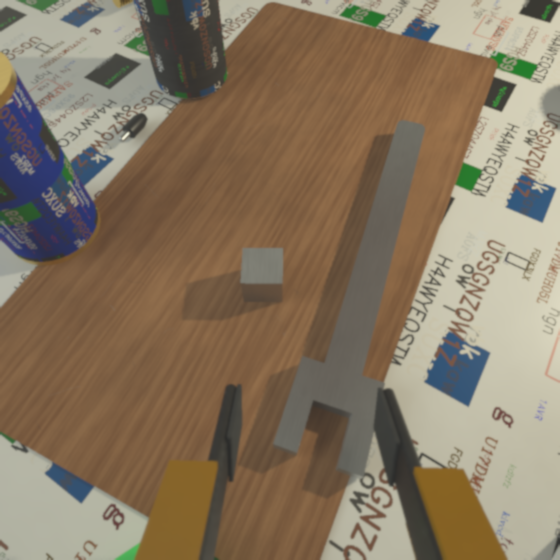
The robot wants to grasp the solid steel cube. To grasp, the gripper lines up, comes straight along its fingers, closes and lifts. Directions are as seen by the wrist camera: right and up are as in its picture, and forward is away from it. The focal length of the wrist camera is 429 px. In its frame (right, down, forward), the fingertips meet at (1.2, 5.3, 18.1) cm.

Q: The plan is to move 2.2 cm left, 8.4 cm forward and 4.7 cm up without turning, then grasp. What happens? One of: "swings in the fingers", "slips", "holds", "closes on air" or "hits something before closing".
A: closes on air

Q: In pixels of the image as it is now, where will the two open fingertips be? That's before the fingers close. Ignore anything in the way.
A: (218, 288) and (309, 290)

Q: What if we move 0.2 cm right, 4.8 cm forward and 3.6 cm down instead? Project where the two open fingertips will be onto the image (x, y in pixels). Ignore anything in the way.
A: (254, 445) and (358, 448)

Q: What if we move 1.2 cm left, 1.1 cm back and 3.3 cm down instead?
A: (210, 494) and (351, 498)
